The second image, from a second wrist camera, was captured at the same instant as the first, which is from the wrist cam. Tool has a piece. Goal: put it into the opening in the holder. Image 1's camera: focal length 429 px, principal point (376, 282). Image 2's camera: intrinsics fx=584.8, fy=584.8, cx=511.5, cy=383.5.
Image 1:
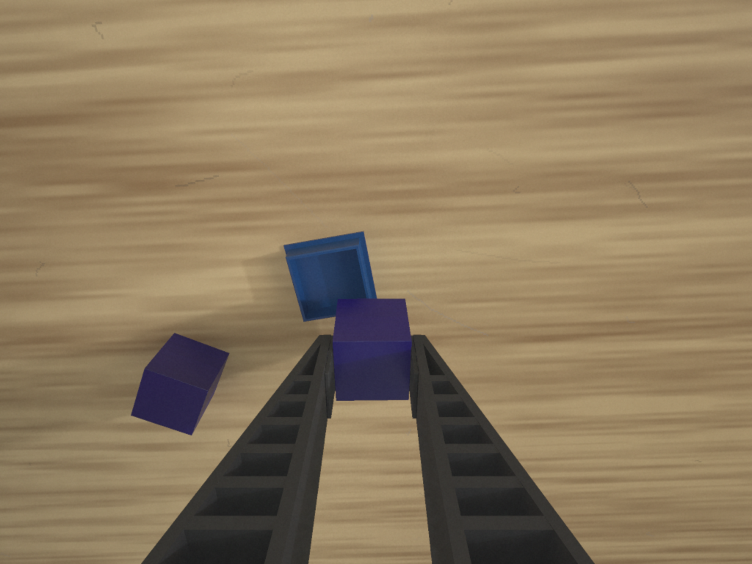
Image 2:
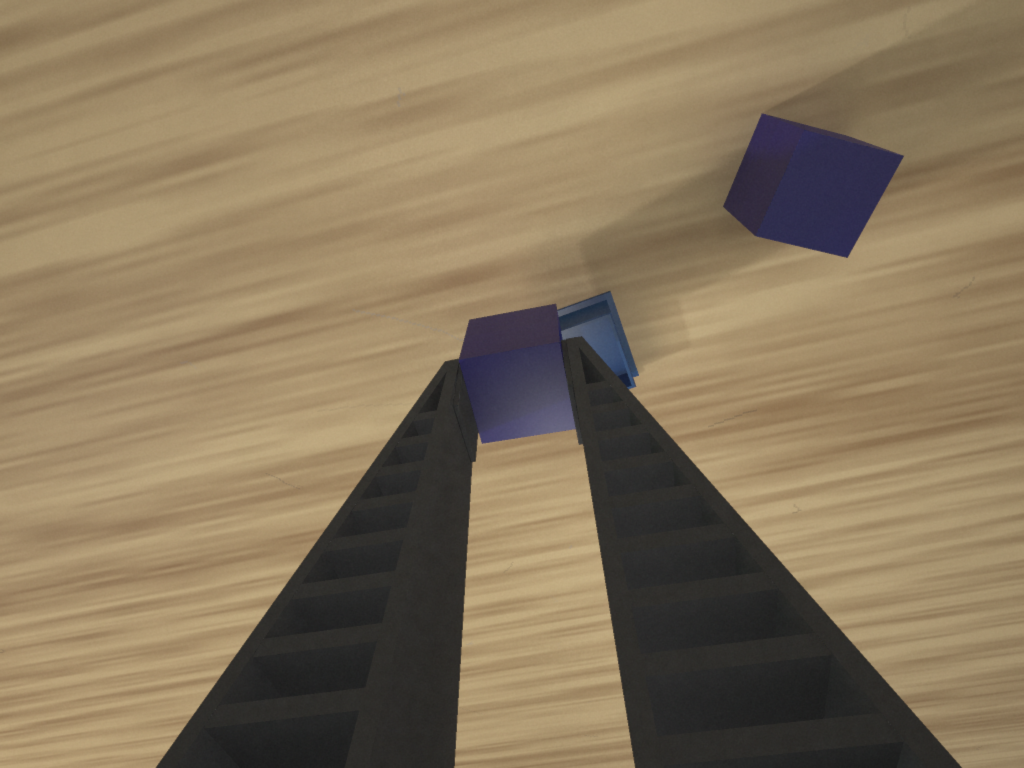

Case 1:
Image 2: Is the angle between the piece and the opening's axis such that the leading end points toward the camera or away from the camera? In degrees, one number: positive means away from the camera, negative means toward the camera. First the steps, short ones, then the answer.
If it were straight, the piece would be seen about 29° from end-on
It's seen about 25° from end-on
Its rear end leans 29 - 25 = 4° toward the camera, so its leading end points away from the camera
Answer: 4

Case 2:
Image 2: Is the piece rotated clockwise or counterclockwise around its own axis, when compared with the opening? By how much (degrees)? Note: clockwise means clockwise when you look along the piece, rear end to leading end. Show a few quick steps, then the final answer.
Across its leading end, its midline runs from (479, 358) to (563, 343)
Matched to the opening, that would run from (481, 364) to (561, 336)
So it's rolled about 10° clockwise
Answer: Clockwise, 10°

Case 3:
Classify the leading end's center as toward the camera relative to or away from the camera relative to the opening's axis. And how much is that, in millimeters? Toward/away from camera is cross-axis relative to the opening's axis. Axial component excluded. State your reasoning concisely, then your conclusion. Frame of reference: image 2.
Image 2: leading end at (521, 351), opening at (580, 366)
Image 1: leading end at (371, 326), opening at (330, 285)
Let g be the gap along the axis, d the offset away from image 2's camera, and s the offset to the right in image 2
s ≈ -17.4 mm
In image 2 it looks -7.7 mm out along the axis: 0.51 g + 0.85 d + 0.08 s = -7.7
In image 1 it looks 11.9 mm out along the axis: 0.42 g - 0.89 d + 0.16 s = 11.9
Solving: g = 8.5 mm, d = -12.5 mm
Answer: Toward, 12.5 mm

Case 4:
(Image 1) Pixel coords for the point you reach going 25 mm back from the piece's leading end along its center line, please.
(372, 368)

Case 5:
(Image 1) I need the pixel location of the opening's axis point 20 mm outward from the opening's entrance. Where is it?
(324, 308)

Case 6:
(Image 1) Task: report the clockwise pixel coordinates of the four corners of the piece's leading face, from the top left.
(337, 298), (405, 298), (403, 352), (340, 352)

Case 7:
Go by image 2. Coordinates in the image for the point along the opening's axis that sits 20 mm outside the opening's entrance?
(587, 401)

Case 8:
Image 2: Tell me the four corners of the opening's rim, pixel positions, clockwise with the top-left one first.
(526, 346), (607, 317), (631, 385), (555, 410)

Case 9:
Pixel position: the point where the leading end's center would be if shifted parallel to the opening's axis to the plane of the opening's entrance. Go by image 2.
(520, 337)

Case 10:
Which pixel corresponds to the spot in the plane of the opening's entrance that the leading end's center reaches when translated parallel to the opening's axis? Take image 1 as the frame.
(371, 316)

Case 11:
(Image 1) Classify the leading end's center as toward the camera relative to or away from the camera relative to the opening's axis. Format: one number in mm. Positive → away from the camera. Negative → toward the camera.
11.5
